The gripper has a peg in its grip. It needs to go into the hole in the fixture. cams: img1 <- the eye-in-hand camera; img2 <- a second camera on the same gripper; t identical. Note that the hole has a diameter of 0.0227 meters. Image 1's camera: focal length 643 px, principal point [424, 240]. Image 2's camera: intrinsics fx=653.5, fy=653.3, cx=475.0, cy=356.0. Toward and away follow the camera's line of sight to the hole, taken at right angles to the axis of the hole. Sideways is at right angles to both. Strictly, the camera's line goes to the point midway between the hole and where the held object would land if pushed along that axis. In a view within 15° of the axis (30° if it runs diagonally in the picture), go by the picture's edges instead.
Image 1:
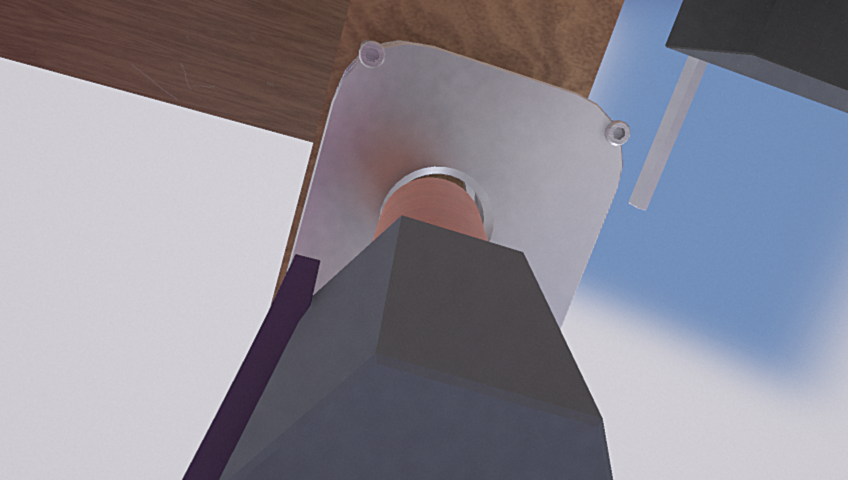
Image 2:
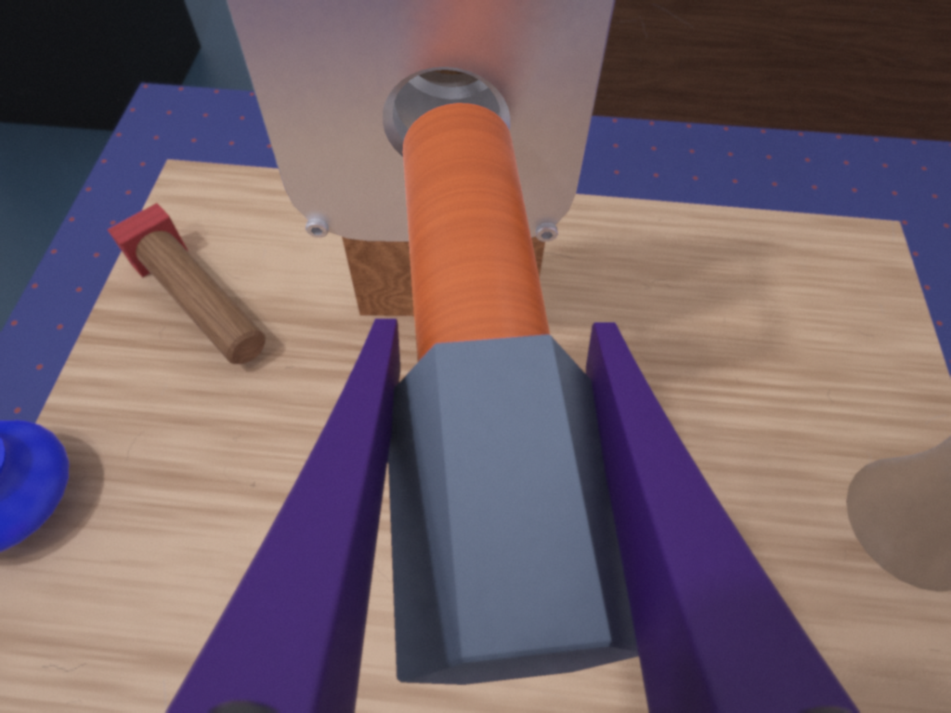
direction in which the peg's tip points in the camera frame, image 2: [-0.11, -0.85, 0.51]
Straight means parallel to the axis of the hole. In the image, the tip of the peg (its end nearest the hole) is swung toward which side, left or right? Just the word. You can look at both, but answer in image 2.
left
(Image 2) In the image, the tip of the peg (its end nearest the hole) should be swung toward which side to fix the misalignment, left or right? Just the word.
right
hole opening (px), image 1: [436, 223]
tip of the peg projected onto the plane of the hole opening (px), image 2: [457, 126]
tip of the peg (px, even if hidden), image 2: [456, 143]
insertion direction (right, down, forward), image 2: [0.01, -0.85, 0.52]
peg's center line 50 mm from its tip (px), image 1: [429, 310]
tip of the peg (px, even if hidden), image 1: [430, 225]
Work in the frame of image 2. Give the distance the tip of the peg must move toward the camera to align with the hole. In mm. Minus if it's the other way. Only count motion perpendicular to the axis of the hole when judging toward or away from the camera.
+0.4
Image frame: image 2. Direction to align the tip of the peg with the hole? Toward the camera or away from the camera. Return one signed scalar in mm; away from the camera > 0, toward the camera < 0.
-0.4
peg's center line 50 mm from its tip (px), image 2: [484, 349]
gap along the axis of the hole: 5.1 mm
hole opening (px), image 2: [446, 124]
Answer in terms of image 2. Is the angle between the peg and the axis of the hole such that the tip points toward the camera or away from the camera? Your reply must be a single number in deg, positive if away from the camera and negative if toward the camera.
0
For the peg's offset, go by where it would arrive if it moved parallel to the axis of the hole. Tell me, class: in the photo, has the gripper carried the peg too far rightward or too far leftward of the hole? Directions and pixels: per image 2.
It has carried it too far rightward.
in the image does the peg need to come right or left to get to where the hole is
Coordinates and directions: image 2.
left
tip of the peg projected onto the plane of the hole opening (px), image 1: [428, 219]
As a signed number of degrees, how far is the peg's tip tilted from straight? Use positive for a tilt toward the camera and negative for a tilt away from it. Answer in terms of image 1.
-4°
